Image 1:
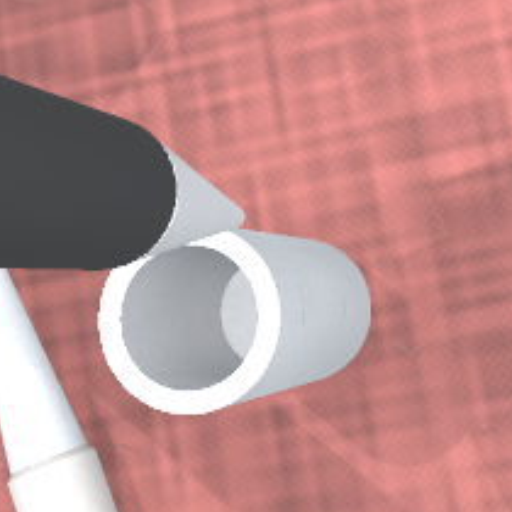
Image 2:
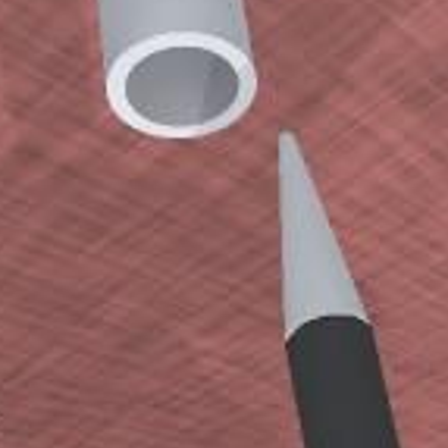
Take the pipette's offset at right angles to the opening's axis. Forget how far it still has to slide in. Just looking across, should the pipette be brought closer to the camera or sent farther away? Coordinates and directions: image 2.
closer
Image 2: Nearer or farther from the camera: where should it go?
nearer
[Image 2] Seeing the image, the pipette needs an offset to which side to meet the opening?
The left
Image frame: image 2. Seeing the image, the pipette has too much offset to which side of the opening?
The right
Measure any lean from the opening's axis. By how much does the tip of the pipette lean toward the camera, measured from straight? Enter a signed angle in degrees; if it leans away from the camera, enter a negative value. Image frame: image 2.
3°
